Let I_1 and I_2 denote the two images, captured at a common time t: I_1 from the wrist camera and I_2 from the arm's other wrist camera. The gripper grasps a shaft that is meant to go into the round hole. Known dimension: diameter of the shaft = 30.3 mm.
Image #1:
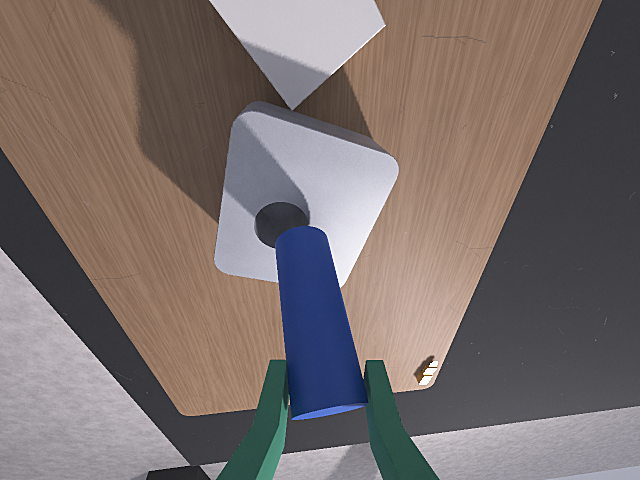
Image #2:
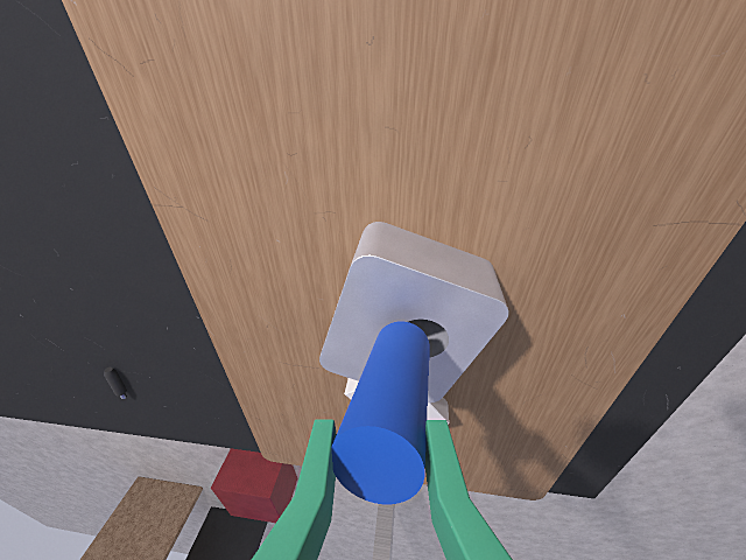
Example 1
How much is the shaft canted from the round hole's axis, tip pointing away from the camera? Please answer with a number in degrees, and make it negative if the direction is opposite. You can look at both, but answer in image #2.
19
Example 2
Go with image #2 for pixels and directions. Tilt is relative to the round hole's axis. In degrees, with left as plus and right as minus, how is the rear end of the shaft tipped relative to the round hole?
+3°
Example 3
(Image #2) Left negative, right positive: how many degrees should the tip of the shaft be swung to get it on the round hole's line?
-3°
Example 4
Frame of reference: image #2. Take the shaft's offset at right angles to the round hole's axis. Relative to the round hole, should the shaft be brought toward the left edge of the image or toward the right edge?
It should be brought toward the right edge.
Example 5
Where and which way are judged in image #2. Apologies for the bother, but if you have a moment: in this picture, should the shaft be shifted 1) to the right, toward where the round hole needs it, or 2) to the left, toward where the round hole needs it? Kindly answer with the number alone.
1
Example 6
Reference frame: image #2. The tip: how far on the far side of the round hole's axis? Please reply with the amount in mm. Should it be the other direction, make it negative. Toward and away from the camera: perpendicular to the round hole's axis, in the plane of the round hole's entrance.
-5.6
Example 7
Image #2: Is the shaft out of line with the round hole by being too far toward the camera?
Yes
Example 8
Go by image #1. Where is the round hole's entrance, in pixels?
[281, 226]
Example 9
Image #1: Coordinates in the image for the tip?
[301, 243]
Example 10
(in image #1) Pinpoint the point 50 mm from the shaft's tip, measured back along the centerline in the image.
[316, 329]
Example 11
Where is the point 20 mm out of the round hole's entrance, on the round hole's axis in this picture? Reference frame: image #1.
[281, 245]
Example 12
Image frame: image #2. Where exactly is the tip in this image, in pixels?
[402, 346]
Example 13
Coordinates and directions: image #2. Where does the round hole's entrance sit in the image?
[421, 339]
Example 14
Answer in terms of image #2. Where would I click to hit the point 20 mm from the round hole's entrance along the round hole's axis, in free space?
[421, 365]
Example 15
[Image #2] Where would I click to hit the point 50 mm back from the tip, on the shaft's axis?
[390, 401]
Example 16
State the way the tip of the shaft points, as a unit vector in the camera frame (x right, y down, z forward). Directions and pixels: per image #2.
[0.21, -0.28, 0.94]
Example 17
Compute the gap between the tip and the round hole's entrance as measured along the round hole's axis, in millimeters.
11.9 mm
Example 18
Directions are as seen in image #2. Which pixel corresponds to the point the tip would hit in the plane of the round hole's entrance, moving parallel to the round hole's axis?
[403, 331]
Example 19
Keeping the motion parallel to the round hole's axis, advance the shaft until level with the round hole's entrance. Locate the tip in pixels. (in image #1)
[300, 233]
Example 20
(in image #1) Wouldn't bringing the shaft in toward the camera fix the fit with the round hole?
Yes
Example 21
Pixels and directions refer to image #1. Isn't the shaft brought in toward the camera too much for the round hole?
No
